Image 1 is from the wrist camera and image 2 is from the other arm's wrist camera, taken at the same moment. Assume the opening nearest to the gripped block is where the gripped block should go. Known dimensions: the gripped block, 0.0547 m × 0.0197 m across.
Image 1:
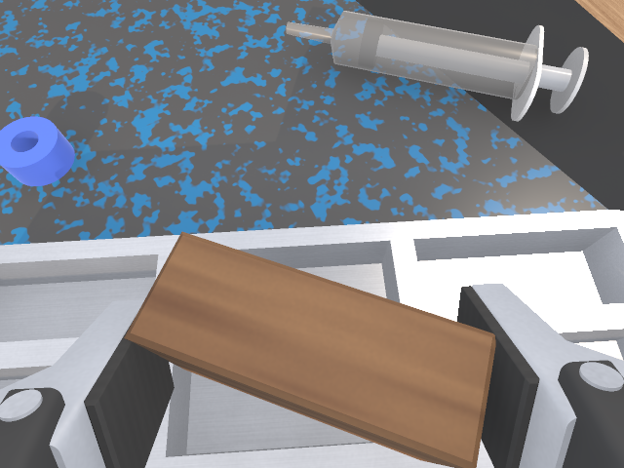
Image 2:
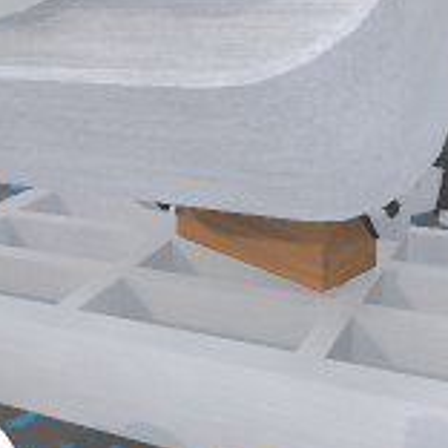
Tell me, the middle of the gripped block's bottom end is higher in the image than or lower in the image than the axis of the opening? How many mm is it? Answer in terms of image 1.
5.7 mm higher

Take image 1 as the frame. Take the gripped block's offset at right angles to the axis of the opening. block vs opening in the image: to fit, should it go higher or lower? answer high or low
low

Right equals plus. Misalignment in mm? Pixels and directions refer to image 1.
4.6 mm

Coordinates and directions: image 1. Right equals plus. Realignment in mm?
-4.6 mm

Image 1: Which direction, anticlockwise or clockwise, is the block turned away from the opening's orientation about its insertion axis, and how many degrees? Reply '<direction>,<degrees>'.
clockwise,23

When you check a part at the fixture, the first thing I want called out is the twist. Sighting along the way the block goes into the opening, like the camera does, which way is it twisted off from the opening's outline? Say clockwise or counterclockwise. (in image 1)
clockwise

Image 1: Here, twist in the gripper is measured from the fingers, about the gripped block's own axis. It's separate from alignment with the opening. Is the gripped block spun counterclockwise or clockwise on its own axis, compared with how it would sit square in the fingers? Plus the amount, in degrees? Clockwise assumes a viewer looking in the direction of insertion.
22° clockwise
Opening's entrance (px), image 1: (292, 396)
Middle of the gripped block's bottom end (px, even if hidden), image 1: (312, 369)
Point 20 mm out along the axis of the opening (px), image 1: (287, 387)
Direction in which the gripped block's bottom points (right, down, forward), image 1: [0.01, 0.44, 0.90]
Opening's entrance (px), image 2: (245, 265)
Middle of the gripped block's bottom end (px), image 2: (269, 252)
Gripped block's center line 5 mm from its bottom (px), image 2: (269, 235)
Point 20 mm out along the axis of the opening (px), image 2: (243, 194)
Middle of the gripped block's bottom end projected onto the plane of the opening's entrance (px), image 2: (270, 260)
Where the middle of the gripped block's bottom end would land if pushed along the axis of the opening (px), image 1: (312, 370)

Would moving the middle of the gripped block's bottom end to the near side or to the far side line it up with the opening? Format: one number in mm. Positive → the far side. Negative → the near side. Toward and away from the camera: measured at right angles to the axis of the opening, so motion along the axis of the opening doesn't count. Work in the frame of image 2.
-3.0

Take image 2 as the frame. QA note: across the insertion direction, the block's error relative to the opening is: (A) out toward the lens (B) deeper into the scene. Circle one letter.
B
